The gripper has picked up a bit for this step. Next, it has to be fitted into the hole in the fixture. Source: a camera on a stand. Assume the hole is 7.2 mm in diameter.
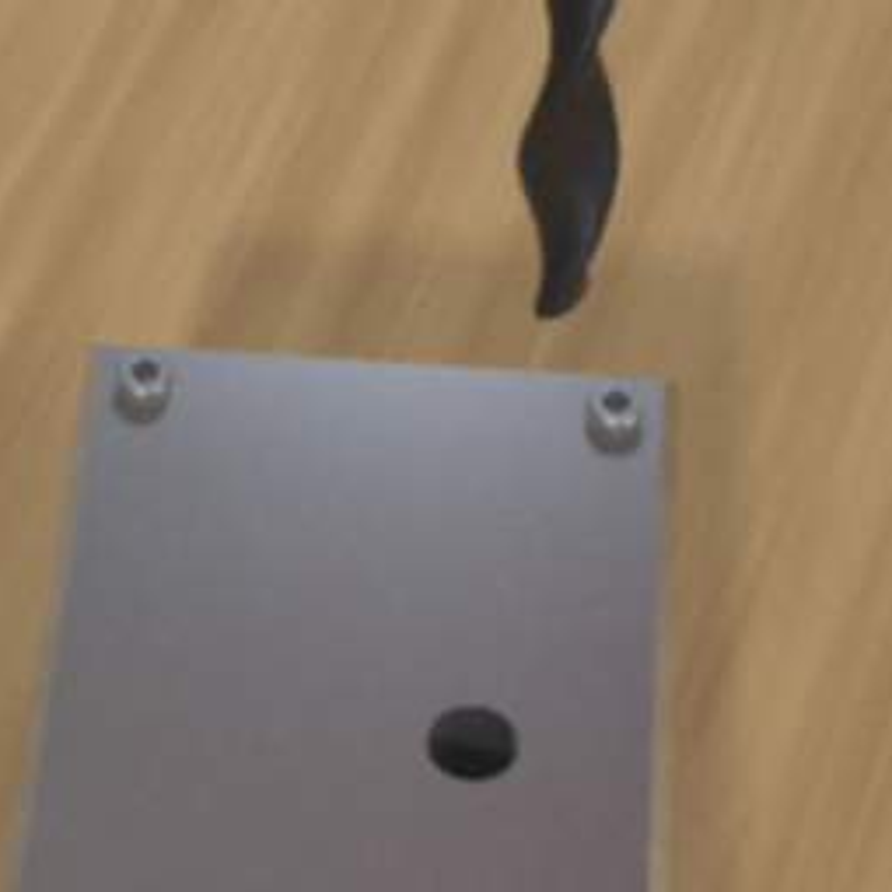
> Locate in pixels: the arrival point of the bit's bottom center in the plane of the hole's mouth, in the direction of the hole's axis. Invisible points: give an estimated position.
(504, 772)
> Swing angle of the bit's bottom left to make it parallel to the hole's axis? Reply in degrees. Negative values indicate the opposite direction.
3.4
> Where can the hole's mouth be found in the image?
(472, 743)
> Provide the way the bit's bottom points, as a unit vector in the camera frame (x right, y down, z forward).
[0.07, 0.72, 0.69]
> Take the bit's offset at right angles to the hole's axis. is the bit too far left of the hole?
no
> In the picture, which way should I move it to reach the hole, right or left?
left
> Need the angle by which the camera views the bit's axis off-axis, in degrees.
55.4
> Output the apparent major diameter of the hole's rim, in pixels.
94
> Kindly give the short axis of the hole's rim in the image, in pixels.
75
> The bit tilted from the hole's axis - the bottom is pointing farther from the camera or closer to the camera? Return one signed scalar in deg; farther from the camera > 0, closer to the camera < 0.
-11.7
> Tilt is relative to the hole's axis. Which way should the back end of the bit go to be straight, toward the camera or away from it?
Toward the camera, by 11.7°.
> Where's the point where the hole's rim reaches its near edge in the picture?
(468, 781)
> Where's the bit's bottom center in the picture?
(561, 293)
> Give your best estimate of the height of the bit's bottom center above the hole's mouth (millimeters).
53.0
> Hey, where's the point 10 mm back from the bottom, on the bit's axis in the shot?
(567, 158)
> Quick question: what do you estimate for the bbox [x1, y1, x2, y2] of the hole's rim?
[425, 705, 519, 781]
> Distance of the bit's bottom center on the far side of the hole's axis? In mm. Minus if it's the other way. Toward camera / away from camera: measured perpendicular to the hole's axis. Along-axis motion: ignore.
-2.4
